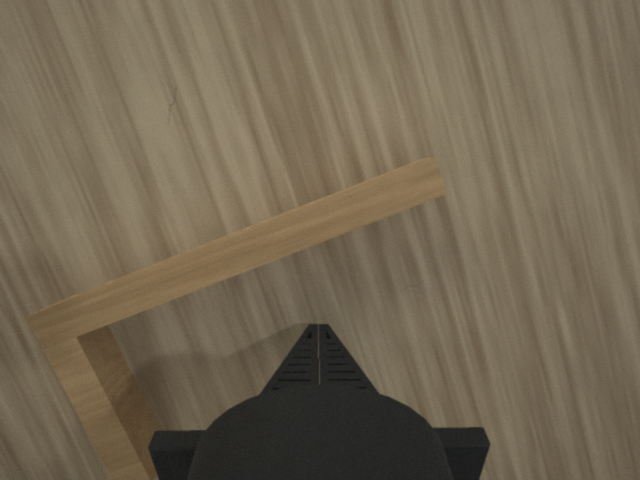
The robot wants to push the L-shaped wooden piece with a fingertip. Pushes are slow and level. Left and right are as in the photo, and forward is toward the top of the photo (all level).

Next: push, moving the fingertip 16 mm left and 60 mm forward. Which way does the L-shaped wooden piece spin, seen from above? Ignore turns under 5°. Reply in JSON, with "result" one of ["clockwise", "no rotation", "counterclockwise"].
{"result": "counterclockwise"}
